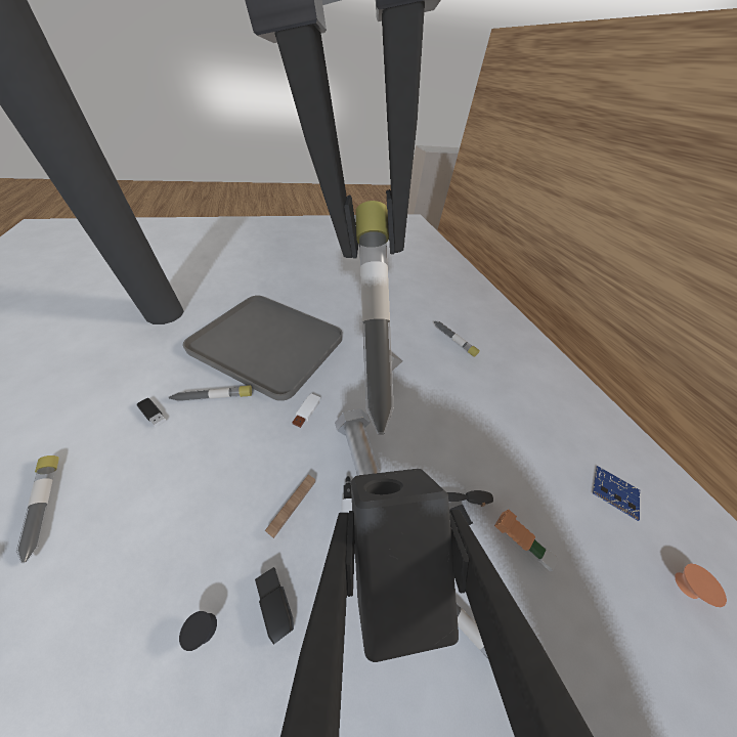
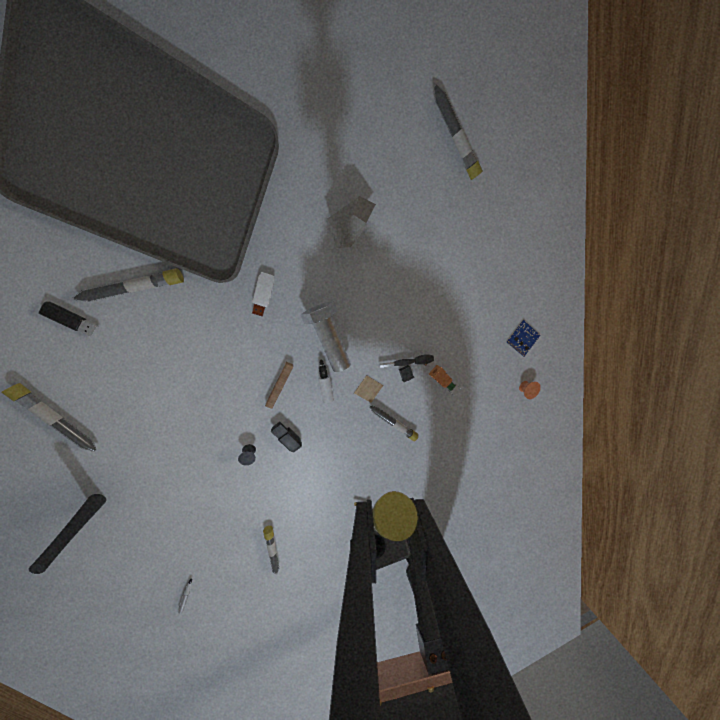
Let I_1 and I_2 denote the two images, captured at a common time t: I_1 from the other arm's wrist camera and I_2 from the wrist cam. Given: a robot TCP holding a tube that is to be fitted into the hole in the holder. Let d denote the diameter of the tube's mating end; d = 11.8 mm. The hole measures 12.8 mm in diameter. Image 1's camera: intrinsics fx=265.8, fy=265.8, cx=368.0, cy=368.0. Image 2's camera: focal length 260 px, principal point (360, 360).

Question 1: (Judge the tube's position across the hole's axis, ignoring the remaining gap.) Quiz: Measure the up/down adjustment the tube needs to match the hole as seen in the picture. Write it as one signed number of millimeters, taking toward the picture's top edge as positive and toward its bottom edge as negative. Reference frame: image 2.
-14.8 mm
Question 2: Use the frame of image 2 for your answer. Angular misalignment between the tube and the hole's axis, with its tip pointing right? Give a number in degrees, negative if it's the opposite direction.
-1.3
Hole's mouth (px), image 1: (383, 486)
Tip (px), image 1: (381, 434)
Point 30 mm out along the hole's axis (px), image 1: (378, 403)
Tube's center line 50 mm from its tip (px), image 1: (376, 317)
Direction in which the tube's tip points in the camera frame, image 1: [0.04, 1.00, -0.04]
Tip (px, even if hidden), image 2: (374, 519)
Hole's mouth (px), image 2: (376, 546)
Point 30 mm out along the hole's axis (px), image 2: (379, 549)
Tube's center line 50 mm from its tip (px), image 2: (382, 518)
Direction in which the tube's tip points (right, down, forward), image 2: [-0.02, 0.54, 0.84]
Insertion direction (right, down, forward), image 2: [0.00, 0.53, 0.85]
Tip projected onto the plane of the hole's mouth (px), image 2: (373, 520)
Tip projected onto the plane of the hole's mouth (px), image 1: (383, 471)
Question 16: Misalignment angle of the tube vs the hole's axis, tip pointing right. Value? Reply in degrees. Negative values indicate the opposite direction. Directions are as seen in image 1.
-1.3
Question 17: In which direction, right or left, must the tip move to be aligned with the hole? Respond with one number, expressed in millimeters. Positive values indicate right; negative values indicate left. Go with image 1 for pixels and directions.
-0.4
